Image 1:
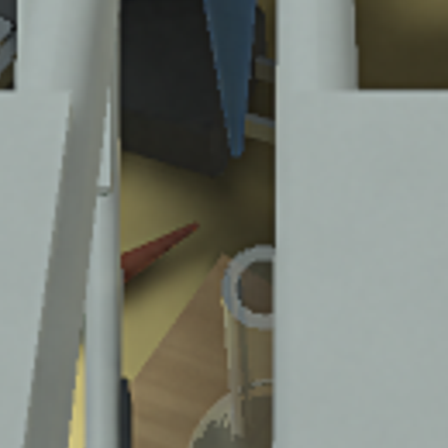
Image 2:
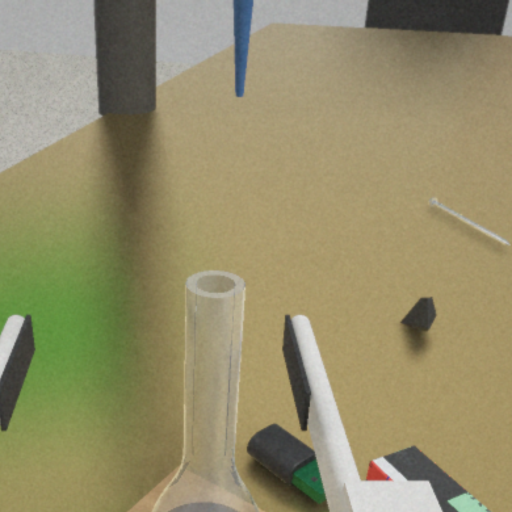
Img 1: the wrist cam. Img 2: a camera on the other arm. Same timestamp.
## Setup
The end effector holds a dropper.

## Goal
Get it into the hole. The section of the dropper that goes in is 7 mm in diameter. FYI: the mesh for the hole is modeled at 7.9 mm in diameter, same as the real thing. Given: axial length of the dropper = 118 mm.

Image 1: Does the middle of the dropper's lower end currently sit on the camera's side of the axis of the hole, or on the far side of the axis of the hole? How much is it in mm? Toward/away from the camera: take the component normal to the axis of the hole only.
1.0 mm to the far side
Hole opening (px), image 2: (215, 283)
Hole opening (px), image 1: (264, 287)
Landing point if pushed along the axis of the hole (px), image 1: (244, 281)
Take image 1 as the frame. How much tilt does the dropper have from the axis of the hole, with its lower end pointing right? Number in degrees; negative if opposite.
-1
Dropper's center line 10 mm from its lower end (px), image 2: (242, 34)
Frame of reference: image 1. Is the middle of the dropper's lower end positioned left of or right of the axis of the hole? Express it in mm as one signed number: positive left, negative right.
+2.8
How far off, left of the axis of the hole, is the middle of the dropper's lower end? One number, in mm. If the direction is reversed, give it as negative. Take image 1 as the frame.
+2.8
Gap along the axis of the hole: 37.0 mm
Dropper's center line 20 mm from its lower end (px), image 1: (233, 70)
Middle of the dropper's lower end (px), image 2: (239, 96)
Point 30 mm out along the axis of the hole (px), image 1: (260, 184)
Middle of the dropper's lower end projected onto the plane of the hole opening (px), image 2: (229, 286)
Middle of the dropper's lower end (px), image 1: (236, 152)
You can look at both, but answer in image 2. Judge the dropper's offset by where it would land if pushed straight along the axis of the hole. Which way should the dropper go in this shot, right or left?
It should go left.
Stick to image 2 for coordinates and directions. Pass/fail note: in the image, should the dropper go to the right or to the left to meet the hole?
To the left
